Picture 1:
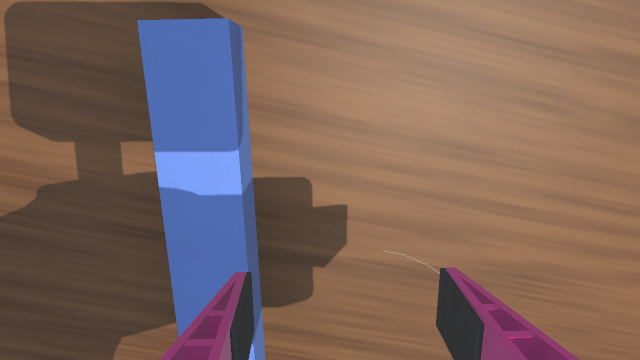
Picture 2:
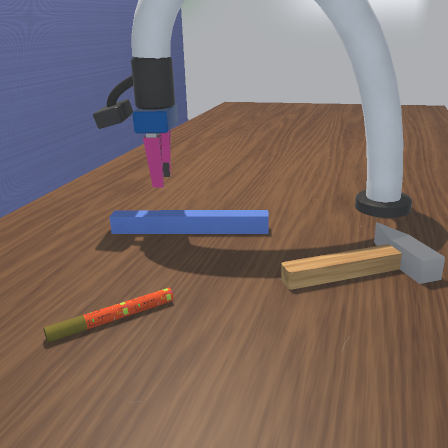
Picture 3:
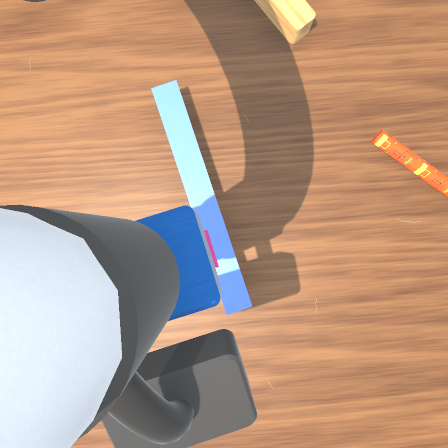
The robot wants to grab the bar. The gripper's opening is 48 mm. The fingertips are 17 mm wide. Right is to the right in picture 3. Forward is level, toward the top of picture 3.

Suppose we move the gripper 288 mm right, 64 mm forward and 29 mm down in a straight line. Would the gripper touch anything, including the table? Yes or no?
No
